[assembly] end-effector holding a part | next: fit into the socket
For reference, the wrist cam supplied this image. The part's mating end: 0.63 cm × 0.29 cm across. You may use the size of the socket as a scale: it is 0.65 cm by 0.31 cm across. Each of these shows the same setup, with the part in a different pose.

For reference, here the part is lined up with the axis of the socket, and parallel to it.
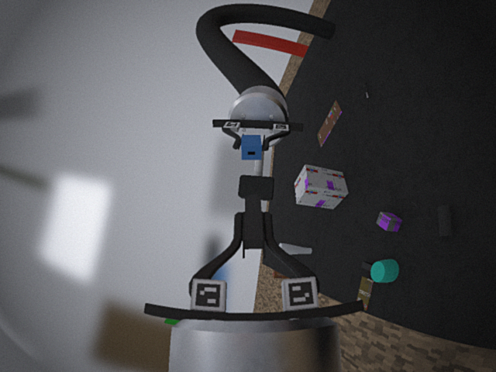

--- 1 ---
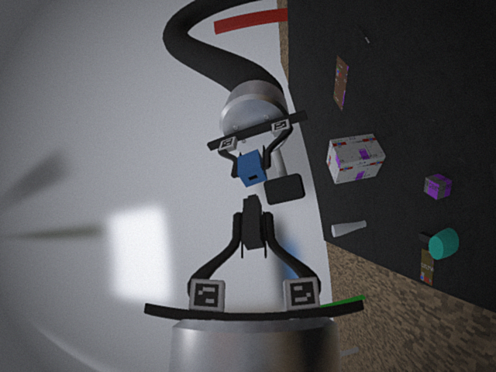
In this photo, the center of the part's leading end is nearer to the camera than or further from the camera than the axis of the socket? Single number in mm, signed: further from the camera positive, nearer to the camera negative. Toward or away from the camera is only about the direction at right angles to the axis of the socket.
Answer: -2.9
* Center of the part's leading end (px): (252, 196)
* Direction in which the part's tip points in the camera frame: [0.00, -0.63, 0.78]

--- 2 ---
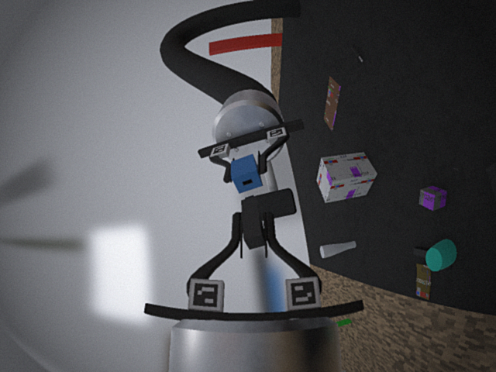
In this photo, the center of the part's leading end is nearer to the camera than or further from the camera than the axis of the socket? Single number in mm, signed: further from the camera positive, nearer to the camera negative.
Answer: 5.0
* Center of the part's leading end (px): (249, 197)
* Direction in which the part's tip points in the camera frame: [-0.07, -0.57, 0.82]

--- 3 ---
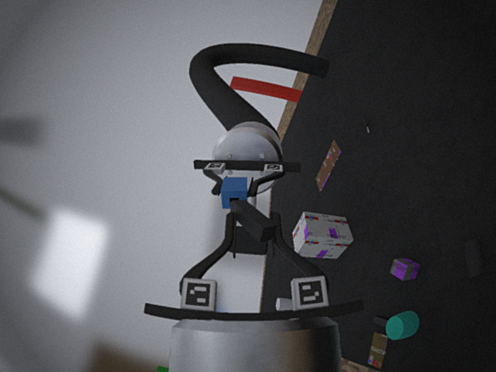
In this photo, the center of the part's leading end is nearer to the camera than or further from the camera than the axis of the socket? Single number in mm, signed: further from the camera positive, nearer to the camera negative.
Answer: -1.2
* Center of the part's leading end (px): (233, 202)
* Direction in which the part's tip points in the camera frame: [-0.54, -0.37, 0.76]

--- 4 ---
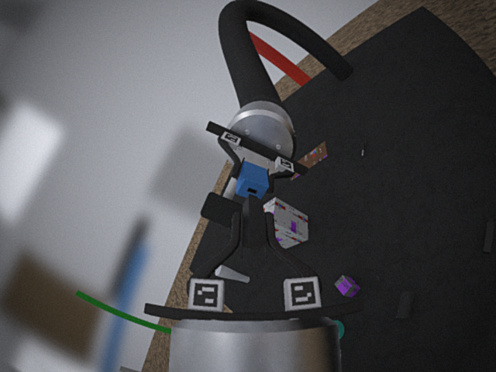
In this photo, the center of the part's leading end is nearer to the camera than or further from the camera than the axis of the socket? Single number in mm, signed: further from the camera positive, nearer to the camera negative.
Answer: 0.0
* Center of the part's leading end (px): (252, 196)
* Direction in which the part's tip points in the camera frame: [-0.01, -0.62, 0.79]

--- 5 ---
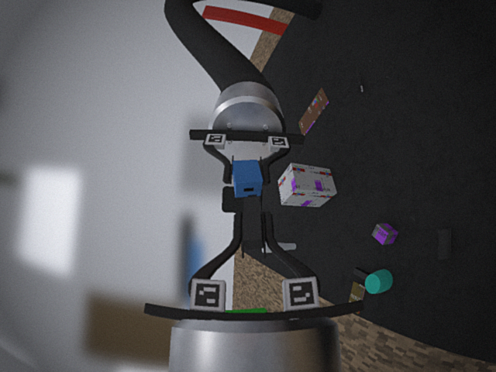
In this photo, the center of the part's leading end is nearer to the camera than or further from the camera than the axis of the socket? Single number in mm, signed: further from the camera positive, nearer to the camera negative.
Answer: 0.4
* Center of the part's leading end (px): (252, 196)
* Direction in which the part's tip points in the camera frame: [0.00, -0.63, 0.78]

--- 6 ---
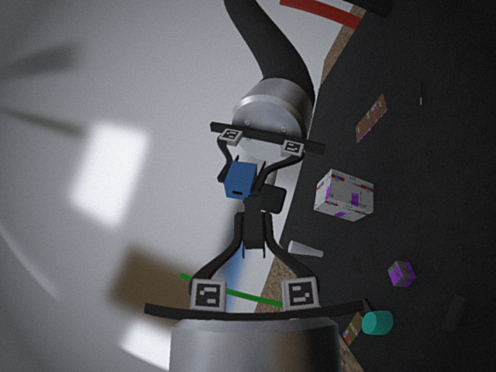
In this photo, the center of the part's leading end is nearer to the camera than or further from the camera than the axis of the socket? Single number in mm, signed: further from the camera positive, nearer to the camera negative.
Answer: -3.1
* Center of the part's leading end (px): (252, 196)
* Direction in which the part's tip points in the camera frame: [0.00, -0.63, 0.78]

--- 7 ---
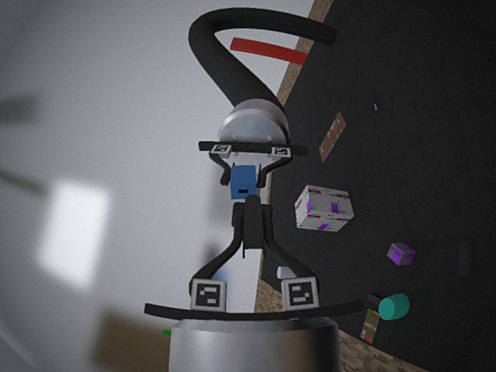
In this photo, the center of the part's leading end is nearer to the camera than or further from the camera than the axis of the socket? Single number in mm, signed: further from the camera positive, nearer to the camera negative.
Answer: -1.6
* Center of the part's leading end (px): (252, 196)
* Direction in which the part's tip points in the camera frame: [0.00, -0.63, 0.78]
